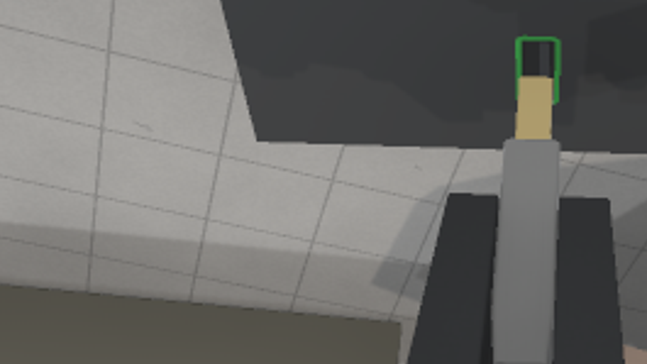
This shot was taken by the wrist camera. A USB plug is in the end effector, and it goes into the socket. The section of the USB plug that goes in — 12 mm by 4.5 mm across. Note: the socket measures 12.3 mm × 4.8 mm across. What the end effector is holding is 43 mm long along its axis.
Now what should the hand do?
It's lined up and straight, so slide it straight in.
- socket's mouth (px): (537, 71)
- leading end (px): (536, 105)
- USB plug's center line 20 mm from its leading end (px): (529, 224)
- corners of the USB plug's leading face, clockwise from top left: (519, 75), (553, 76), (551, 134), (520, 133)
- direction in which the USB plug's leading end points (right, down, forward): [0.01, -0.72, 0.69]
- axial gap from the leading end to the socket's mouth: 6.7 mm
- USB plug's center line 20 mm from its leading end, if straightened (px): (529, 223)
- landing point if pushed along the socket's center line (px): (538, 70)
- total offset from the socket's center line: 0.1 mm
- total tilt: 0 deg
